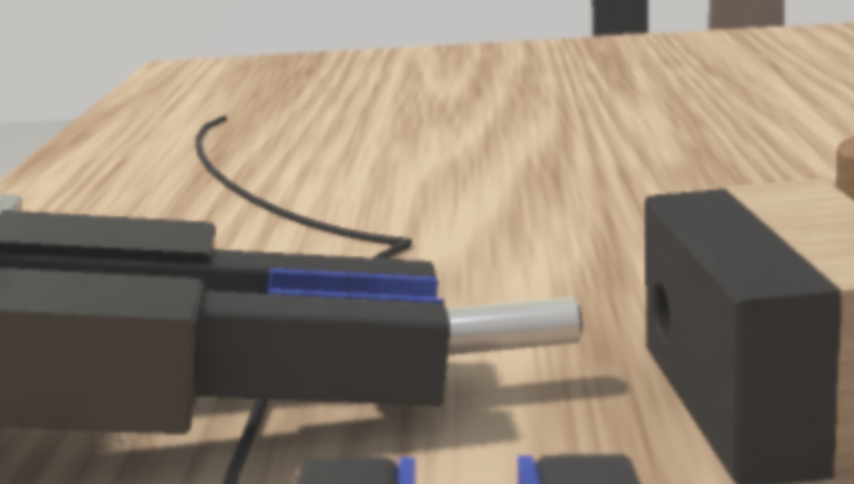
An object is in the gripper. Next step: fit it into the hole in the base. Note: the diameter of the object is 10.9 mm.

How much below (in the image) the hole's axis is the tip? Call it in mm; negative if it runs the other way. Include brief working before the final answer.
Tip at (578, 319), hole at (661, 312)
Gap along the axis ≈ 19.3 mm
Pushed straight in, it lands at (660, 312)
Its miss has a component of 0.5 px toward the top of the picture
Scale that way ≈ 4.33 px/mm
Offset = 0.5 / 4.33 = 0.1 mm
Answer: -0.1
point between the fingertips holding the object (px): (437, 329)
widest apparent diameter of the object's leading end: 39 px
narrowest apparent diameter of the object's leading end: 7 px
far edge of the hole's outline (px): (654, 313)
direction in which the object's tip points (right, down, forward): [0.99, -0.09, 0.07]
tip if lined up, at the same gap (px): (579, 320)
